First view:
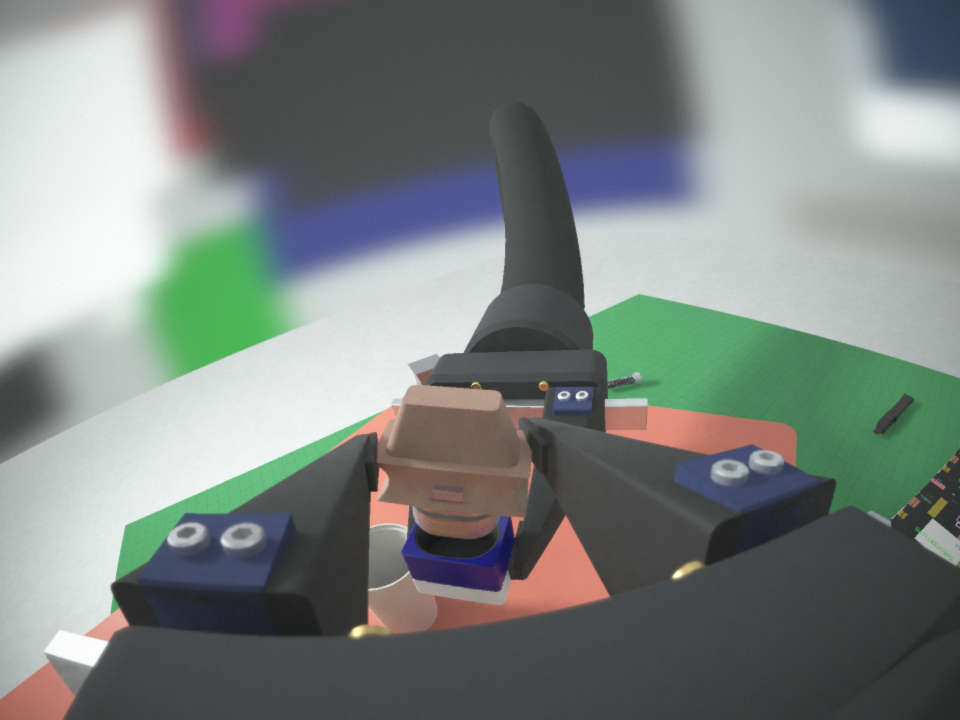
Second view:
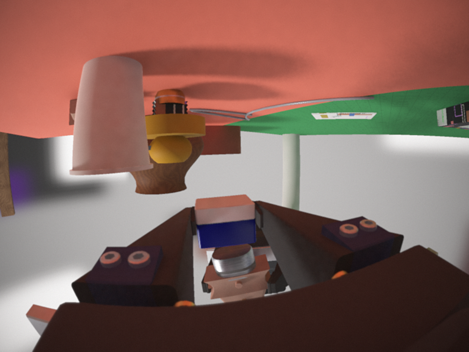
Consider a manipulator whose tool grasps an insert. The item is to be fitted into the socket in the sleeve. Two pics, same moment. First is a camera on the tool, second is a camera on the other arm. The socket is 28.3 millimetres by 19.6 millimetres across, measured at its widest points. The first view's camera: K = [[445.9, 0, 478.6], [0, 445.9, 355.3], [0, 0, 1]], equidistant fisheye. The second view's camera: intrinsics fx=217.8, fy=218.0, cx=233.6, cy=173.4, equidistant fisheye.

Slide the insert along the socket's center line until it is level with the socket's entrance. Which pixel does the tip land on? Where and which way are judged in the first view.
[462, 538]
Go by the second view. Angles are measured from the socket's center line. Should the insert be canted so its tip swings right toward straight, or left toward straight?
Right
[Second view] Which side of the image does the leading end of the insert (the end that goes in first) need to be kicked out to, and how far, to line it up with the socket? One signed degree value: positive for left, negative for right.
-9.7°
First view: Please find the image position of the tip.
[456, 516]
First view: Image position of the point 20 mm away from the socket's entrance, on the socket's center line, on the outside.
[444, 491]
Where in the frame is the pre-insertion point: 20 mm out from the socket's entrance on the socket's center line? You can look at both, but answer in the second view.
[228, 264]
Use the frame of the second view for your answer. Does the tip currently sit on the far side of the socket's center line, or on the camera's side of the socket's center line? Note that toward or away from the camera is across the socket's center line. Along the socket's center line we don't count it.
Far side
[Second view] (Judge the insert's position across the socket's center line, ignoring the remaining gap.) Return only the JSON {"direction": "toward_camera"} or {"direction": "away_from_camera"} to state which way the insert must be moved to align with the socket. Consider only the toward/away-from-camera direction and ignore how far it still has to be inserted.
{"direction": "toward_camera"}
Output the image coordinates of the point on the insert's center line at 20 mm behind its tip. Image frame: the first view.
[454, 471]
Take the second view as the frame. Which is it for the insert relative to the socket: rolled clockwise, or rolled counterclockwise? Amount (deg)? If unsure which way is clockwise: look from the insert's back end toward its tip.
8.0 degrees counterclockwise
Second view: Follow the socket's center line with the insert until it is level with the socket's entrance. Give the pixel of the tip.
[230, 236]
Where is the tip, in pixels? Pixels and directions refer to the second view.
[231, 251]
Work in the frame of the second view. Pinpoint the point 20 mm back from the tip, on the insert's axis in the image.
[238, 275]
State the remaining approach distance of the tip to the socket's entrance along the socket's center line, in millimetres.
11 mm
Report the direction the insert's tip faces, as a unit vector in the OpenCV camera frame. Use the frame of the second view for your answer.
[-0.23, -0.96, -0.15]
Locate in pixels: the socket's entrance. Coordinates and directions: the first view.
[456, 533]
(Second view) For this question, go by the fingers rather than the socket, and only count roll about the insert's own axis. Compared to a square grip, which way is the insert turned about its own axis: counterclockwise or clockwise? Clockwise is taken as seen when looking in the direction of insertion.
Clockwise
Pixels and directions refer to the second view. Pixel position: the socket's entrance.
[225, 237]
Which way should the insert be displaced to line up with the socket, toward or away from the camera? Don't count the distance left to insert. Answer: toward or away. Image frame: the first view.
away
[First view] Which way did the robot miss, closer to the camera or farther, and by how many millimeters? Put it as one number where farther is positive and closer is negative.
-3 mm
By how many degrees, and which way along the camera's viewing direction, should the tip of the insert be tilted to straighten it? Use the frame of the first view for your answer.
4.4° toward the camera
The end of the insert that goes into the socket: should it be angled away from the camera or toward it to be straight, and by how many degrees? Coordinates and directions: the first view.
Toward the camera, 4.4°
